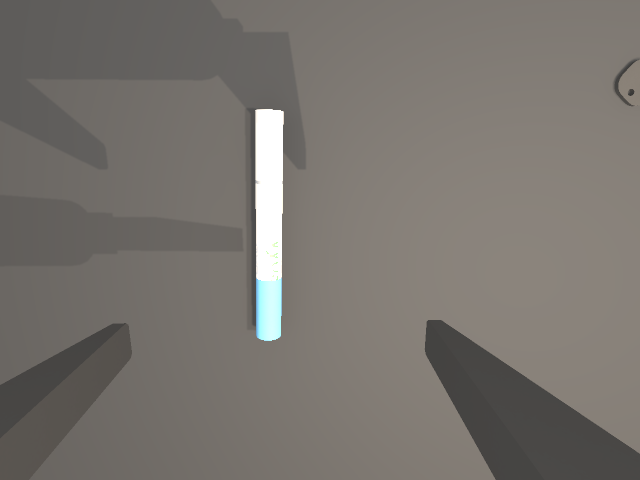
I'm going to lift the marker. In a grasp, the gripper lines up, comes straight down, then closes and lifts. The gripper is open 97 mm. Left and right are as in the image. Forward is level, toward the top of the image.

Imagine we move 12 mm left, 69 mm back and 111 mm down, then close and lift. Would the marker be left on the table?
Yes

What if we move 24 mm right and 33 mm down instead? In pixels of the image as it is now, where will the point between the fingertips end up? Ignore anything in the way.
[342, 298]

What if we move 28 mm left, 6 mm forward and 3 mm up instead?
[187, 325]

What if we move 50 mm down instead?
[287, 285]

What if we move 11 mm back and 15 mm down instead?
[283, 345]

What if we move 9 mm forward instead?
[278, 310]

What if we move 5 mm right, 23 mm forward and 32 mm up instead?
[286, 313]
